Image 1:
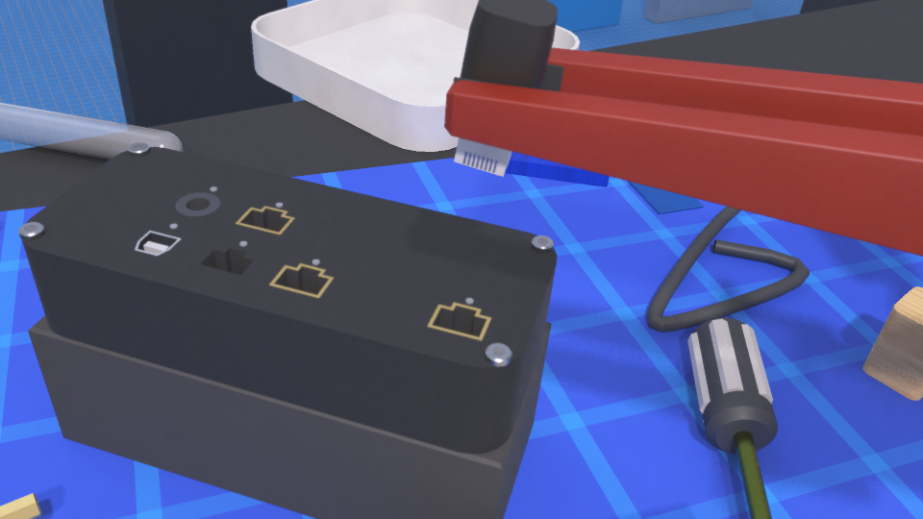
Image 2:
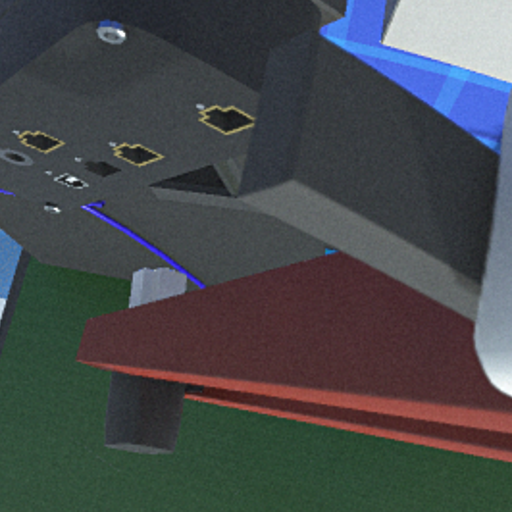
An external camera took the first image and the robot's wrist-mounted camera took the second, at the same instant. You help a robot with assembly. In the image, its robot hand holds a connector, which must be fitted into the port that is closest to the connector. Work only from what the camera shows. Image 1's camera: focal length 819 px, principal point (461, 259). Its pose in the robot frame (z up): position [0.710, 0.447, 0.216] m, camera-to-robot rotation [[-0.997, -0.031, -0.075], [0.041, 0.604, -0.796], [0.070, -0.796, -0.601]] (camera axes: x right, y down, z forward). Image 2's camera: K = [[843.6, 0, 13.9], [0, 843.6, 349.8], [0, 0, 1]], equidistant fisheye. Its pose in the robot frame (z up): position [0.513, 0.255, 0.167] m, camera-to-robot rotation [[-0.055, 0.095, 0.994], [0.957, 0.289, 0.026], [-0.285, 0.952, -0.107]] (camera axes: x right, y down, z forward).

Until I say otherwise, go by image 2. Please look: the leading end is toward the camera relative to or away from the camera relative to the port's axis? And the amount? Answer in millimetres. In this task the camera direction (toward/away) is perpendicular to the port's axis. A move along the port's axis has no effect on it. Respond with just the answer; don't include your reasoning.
Toward, 3.7 mm

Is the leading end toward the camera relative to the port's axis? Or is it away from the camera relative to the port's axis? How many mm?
Toward, 3.7 mm

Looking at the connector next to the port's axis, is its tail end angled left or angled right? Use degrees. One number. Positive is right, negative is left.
8

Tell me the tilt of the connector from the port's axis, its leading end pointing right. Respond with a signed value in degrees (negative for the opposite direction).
-8

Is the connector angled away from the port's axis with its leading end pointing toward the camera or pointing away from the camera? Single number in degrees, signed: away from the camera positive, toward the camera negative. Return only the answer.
4

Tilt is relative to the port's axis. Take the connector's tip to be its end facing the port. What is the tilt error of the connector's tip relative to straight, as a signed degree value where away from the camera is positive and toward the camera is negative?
+4°

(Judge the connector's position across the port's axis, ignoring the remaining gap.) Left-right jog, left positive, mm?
-6.6 mm

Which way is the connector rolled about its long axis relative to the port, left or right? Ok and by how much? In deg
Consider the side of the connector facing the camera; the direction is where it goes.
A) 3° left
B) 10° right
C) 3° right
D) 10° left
A
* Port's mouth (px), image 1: (459, 322)
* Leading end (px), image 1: (481, 161)
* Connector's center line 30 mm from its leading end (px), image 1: (509, 44)
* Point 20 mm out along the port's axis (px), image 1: (465, 258)
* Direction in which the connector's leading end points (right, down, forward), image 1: [-0.17, 0.71, 0.69]
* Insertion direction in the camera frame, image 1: [-0.07, 0.80, 0.60]
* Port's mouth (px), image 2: (229, 120)
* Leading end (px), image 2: (160, 275)
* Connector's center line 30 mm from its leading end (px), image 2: (143, 409)
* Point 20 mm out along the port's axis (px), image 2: (210, 196)
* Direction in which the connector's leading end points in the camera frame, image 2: [0.16, -0.97, 0.20]
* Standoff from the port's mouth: 42.3 mm
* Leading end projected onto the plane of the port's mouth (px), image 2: (204, 107)
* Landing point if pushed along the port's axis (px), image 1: (467, 304)

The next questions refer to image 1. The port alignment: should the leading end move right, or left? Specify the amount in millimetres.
Left, 1.7 mm

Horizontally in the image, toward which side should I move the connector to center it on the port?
The left.
